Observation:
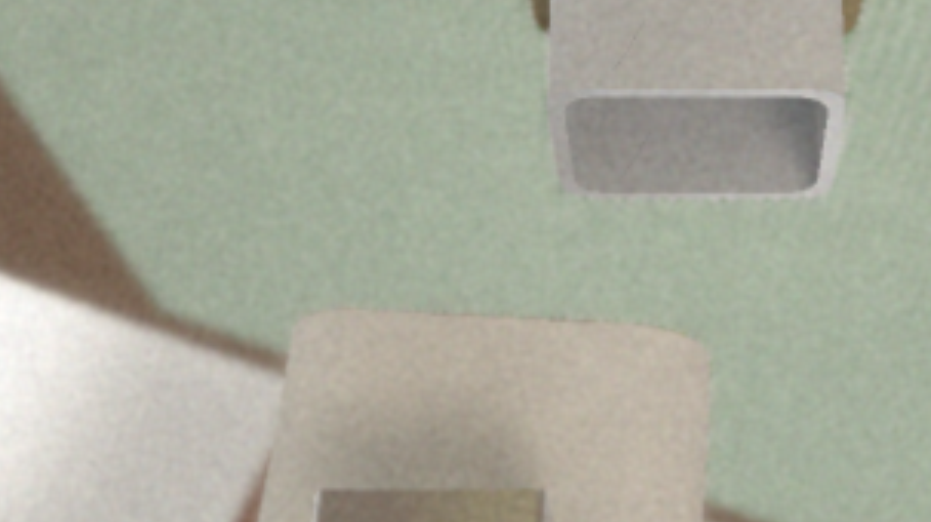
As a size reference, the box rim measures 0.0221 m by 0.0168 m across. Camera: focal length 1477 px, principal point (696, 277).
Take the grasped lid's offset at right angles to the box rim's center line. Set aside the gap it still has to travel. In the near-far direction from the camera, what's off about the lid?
It's too near the camera.

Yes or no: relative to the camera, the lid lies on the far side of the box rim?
No

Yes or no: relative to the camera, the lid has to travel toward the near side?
No

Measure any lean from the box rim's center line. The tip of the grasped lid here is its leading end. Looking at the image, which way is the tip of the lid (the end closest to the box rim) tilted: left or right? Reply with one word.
right

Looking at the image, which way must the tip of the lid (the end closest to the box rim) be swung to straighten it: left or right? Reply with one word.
left

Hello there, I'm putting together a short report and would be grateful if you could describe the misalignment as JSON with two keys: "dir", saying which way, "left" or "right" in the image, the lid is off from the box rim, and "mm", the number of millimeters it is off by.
{"dir": "left", "mm": 13}

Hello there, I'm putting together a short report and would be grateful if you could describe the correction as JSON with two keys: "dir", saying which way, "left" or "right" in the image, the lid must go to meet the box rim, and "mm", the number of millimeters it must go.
{"dir": "right", "mm": 13}
